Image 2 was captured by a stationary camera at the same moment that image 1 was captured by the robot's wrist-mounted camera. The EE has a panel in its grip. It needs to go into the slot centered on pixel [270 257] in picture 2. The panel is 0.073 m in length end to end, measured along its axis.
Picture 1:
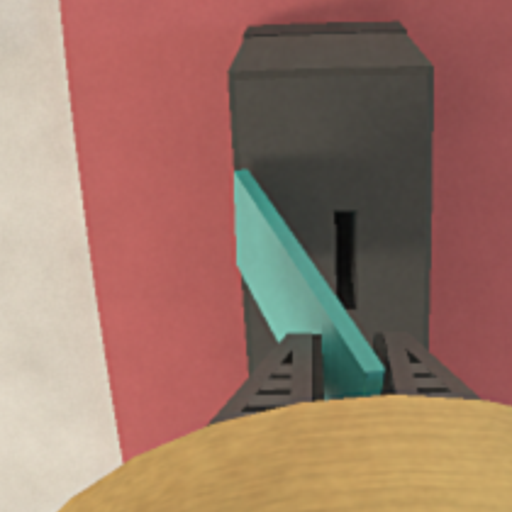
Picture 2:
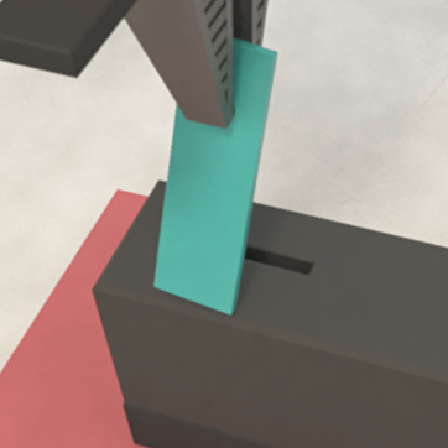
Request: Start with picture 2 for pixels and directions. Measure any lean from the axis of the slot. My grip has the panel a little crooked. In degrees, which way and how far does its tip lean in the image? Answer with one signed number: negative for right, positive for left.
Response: 14°

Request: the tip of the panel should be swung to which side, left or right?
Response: right

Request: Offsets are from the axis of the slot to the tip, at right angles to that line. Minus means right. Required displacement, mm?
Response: -21 mm

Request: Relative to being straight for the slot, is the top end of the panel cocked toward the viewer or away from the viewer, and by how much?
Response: Away from the viewer, 12°

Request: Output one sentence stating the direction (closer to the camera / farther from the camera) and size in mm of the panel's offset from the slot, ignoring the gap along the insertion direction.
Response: The panel is 12 mm closer to the camera.

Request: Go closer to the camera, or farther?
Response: Farther.

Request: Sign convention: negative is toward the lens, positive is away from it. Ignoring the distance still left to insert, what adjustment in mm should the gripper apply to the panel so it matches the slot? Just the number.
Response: 12
